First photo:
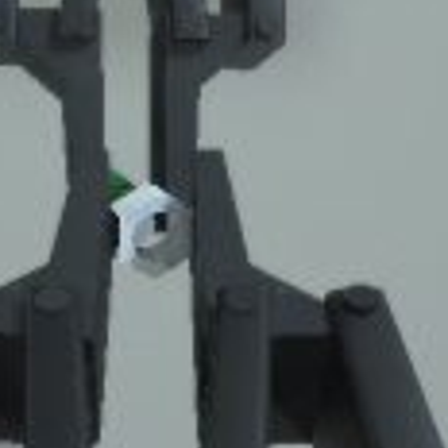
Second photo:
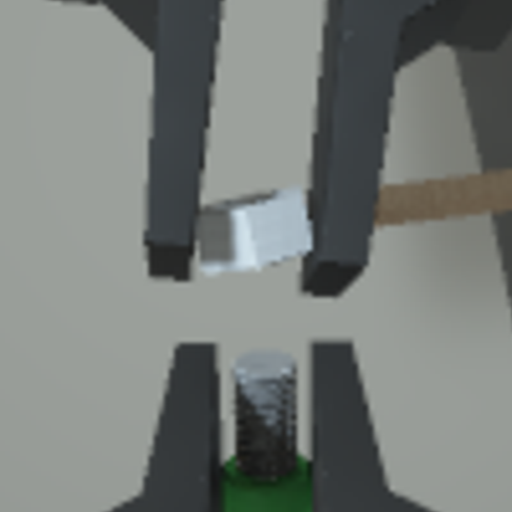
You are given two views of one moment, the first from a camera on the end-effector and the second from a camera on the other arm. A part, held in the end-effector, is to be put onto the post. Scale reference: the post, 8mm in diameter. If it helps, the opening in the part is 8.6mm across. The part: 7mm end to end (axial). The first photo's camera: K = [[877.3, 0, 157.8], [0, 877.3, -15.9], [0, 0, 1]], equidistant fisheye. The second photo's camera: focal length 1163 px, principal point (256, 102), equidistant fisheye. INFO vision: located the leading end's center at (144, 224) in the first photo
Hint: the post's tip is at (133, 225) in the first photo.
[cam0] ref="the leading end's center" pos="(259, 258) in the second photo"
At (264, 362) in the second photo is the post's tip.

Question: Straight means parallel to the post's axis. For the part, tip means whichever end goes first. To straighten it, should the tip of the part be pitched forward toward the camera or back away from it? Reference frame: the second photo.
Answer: The tip should be pitched back away from the camera.
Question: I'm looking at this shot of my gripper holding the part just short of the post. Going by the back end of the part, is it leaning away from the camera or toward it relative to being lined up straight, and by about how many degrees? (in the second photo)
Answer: Away from the camera, 10.8°
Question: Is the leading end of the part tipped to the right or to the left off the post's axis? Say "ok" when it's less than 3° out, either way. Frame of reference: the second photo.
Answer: Right
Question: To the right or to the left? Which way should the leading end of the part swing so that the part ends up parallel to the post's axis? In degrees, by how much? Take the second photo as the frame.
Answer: 10.3° left
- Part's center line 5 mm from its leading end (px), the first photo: (154, 233)
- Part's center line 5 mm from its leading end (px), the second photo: (251, 216)
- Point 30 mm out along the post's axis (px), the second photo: (258, 122)
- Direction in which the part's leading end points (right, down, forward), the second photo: [0.20, 0.98, 0.03]
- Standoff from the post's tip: 14.4 mm
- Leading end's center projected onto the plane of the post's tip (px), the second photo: (262, 370)
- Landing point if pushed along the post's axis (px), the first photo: (134, 213)
